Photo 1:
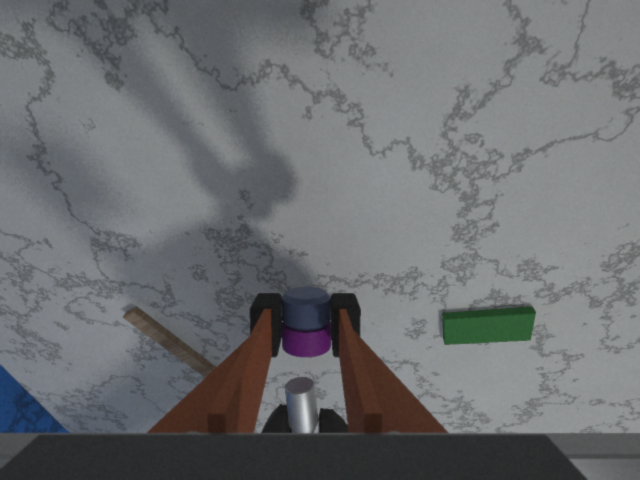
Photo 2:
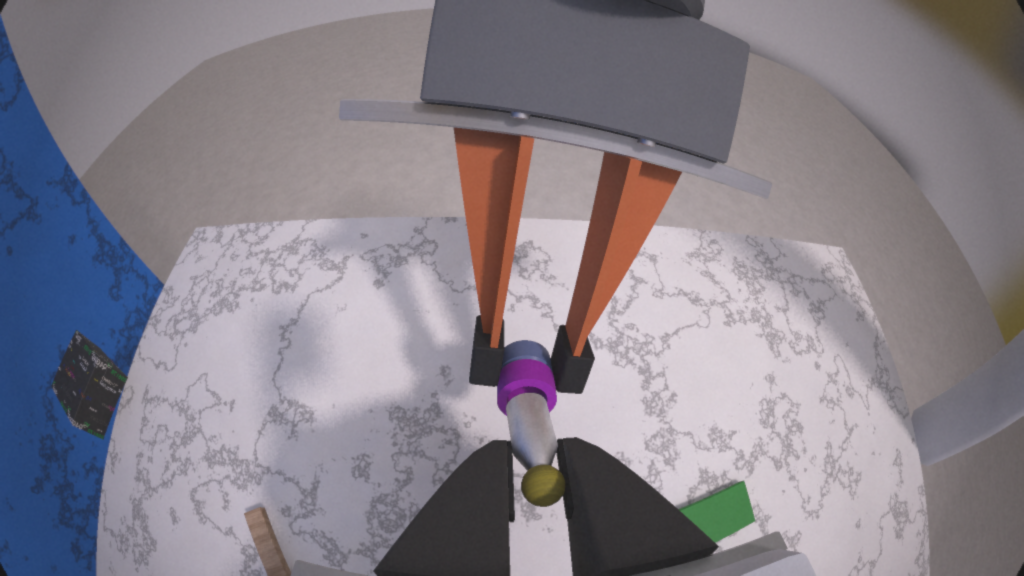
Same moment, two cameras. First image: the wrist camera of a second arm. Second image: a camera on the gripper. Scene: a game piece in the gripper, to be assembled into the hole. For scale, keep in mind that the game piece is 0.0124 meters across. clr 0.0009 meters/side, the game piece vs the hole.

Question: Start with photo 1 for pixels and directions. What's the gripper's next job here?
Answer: Swing the game piece's rear end 6° to the left, pivoting on its leading end. Move the game piece 3 mm to the right and 10 mm further from the camera. Then guide it straight in.

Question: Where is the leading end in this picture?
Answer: (299, 384)

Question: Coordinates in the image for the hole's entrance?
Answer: (306, 345)

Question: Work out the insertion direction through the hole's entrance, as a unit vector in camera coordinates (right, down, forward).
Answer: [0.00, -0.99, -0.16]

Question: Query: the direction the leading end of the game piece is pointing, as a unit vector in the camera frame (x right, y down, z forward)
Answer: [-0.10, -0.98, -0.15]

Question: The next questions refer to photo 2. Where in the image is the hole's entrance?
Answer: (527, 401)

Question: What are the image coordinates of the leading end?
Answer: (526, 406)

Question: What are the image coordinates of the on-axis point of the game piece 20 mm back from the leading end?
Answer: (537, 458)

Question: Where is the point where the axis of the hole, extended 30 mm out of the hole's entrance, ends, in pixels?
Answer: (532, 472)

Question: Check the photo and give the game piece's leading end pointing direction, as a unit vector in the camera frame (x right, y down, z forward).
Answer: [-0.12, -0.46, 0.88]

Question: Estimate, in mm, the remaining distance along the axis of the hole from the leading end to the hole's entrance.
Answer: 12 mm

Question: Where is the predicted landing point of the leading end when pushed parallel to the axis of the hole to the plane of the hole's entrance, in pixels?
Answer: (524, 379)

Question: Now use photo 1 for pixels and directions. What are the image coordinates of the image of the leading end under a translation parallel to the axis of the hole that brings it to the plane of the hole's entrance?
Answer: (299, 356)

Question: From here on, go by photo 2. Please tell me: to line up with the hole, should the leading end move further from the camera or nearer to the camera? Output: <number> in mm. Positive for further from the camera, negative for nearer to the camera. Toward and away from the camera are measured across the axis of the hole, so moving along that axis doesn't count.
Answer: 10

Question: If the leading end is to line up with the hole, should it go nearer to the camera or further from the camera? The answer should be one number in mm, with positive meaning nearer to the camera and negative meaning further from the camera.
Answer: -10

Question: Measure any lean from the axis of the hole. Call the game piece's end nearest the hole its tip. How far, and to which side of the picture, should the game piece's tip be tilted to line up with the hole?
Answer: 6° to the right

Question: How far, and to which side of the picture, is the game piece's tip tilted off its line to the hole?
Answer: 6° to the left
